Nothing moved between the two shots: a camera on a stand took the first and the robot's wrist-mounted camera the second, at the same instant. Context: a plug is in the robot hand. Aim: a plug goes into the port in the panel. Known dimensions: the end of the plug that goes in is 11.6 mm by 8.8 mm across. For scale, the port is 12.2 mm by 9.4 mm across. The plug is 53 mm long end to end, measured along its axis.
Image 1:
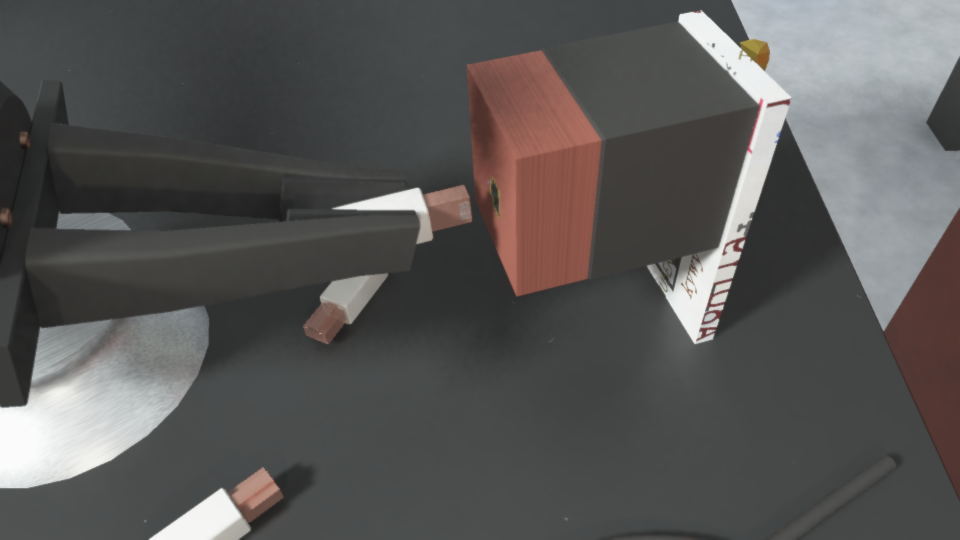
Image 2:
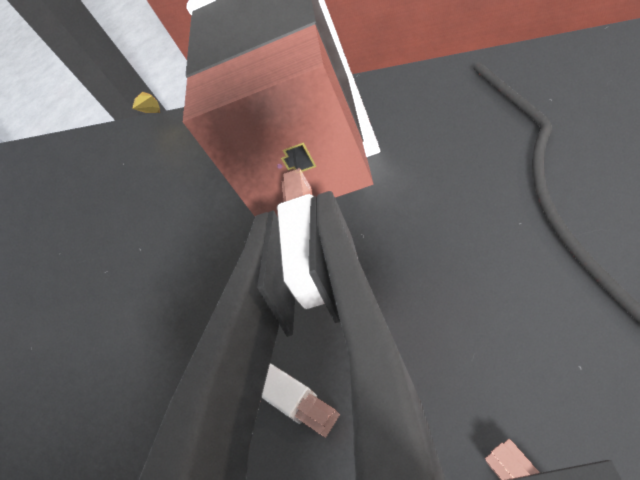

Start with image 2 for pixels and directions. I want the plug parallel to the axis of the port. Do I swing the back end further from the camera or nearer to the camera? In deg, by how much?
1.5° nearer
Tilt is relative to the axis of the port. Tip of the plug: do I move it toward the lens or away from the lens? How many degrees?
Away from the lens, 1.5°
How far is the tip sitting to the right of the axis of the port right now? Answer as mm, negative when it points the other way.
-1.9
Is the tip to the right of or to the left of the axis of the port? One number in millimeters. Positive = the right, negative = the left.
-1.9
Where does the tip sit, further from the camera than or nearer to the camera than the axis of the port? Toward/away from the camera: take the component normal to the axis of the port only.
Further
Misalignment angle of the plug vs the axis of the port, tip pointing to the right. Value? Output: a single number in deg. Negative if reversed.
-0.5
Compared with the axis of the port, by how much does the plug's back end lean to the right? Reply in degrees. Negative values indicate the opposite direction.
0.5
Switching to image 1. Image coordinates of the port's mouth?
(496, 198)
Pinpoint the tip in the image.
(468, 203)
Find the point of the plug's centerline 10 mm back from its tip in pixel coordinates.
(440, 210)
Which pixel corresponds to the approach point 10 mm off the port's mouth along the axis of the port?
(468, 204)
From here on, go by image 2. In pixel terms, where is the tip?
(297, 180)
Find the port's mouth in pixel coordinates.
(299, 158)
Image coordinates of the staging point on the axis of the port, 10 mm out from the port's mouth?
(302, 176)
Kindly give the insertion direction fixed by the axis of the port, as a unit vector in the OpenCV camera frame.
[-0.11, -0.78, 0.62]
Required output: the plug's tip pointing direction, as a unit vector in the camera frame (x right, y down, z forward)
[-0.12, -0.79, 0.60]
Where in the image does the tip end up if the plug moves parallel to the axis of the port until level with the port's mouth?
(295, 164)
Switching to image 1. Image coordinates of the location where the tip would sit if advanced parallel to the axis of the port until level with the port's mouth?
(493, 197)
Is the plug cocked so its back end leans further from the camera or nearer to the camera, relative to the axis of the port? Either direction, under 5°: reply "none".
none
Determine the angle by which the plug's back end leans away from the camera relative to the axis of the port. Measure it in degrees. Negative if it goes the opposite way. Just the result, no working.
1.1
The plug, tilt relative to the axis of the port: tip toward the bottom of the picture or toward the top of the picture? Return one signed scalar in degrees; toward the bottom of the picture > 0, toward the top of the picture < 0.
-1.2
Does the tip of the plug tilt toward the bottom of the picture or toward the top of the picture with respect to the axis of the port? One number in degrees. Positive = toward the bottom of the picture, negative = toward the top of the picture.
-1.2
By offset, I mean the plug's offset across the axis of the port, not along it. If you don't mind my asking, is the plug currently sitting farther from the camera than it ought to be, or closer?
farther
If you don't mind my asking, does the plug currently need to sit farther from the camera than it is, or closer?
closer
